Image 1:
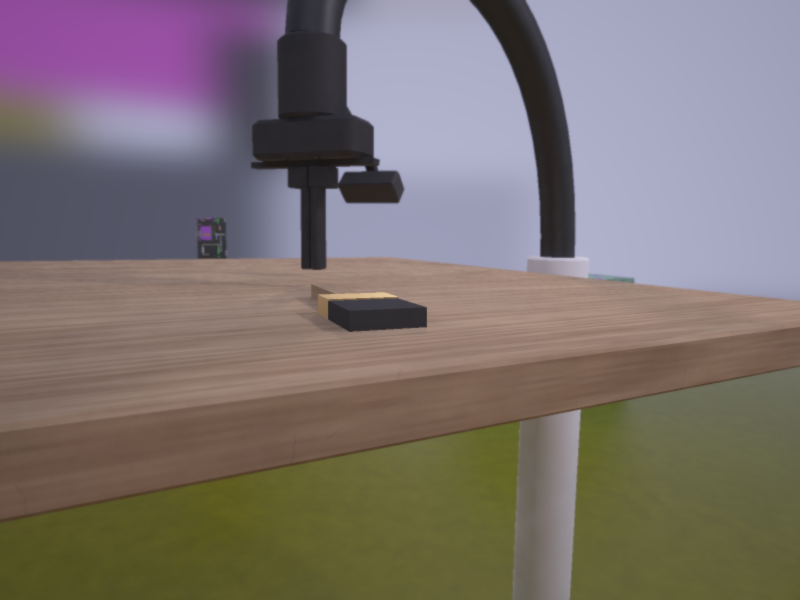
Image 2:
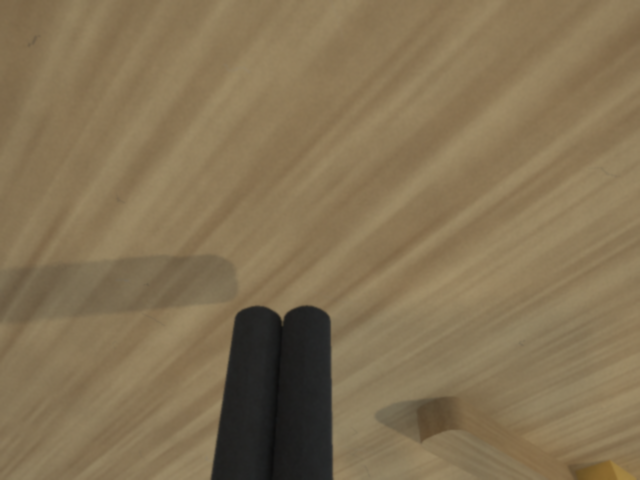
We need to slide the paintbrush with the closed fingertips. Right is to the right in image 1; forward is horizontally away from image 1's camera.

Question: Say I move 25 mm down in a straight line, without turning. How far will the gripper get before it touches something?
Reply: About 19 mm
